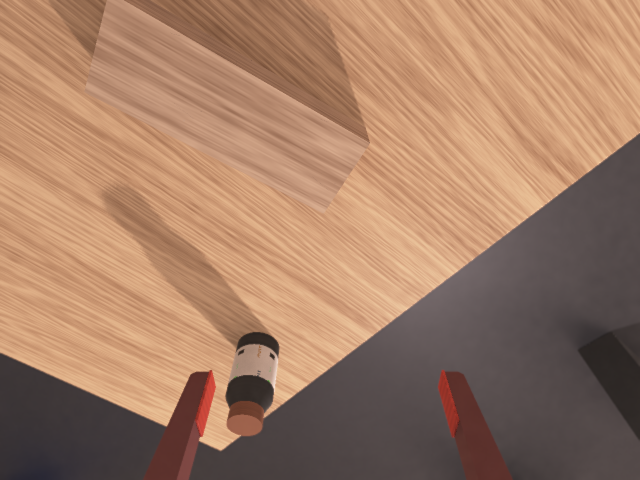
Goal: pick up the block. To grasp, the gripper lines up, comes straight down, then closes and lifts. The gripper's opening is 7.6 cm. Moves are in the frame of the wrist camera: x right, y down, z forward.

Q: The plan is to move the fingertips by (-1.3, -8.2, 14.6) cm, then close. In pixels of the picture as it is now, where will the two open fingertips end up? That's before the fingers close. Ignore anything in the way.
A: (249, 190) and (358, 189)

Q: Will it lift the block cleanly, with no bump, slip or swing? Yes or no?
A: No

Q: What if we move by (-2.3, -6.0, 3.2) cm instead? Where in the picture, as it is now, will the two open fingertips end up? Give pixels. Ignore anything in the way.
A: (179, 209) and (361, 208)

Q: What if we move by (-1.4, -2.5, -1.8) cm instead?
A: (151, 314) and (410, 314)
